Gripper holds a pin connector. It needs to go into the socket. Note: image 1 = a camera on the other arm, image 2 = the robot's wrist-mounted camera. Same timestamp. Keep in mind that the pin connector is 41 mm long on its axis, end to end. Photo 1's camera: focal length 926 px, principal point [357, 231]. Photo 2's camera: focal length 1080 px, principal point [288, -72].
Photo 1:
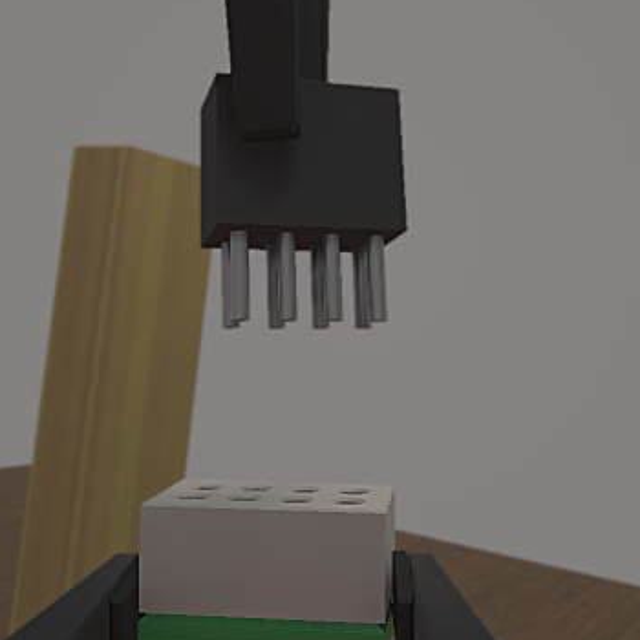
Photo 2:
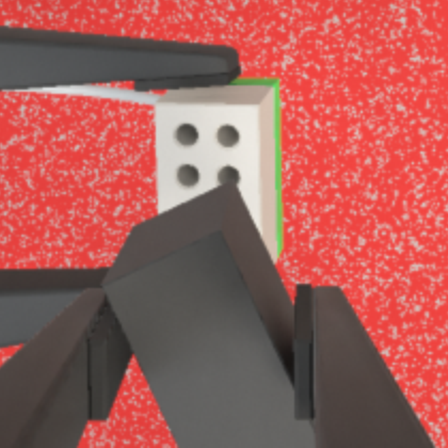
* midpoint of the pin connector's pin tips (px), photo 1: [304, 324]
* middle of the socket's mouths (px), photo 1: [275, 493]
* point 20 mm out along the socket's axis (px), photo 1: [277, 365]
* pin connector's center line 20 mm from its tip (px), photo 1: [301, 211]
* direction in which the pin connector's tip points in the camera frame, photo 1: [0.04, 0.97, -0.24]
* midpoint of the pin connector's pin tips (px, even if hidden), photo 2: [236, 267]
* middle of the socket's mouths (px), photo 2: [208, 197]
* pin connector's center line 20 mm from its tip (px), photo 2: [227, 312]
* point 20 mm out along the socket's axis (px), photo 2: [181, 235]
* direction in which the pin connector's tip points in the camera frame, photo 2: [0.01, -0.01, 1.00]
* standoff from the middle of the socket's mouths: 26.5 mm
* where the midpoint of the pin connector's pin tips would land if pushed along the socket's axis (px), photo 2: [265, 212]
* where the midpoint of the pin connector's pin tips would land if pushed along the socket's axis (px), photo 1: [302, 481]
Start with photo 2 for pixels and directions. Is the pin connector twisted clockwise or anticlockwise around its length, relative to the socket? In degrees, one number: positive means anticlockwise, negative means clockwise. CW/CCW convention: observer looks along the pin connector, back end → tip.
25
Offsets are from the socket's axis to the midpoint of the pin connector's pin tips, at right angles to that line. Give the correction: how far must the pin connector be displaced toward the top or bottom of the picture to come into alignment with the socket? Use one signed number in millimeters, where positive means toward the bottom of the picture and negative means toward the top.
-2.3 mm
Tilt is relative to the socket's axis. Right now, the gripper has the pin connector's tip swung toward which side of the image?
Left
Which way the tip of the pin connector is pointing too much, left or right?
It points too much to the left.
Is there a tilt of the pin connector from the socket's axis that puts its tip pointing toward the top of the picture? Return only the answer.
no
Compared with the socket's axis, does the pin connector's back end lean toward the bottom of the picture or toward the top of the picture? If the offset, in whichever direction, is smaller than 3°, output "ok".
up
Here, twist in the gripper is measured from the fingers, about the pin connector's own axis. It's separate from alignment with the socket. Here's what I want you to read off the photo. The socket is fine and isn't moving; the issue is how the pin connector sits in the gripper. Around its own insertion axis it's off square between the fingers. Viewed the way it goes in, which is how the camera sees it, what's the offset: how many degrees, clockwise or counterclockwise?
25 degrees counterclockwise
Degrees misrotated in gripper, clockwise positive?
-25°
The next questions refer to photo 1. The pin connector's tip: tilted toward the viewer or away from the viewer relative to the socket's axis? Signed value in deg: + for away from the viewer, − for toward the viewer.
-9
